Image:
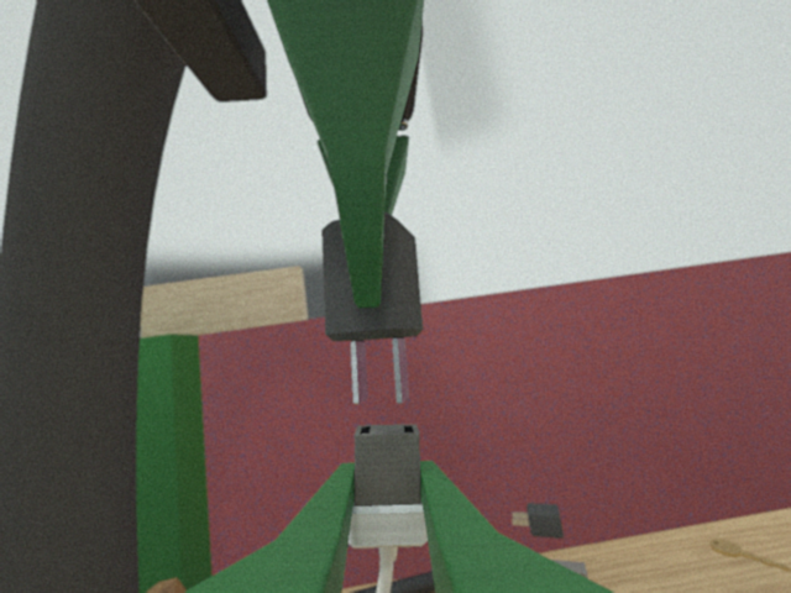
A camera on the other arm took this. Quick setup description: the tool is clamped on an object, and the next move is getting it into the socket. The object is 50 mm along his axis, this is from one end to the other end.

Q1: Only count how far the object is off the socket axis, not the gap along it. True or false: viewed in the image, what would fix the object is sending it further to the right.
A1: True

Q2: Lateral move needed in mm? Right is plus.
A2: 1.4 mm

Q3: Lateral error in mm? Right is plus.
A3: -1.4 mm

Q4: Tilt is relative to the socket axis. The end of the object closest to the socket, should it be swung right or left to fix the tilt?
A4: It should be swung left.

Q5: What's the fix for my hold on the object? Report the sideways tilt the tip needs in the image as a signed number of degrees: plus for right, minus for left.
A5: -3°

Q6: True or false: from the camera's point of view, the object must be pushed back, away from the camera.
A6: True
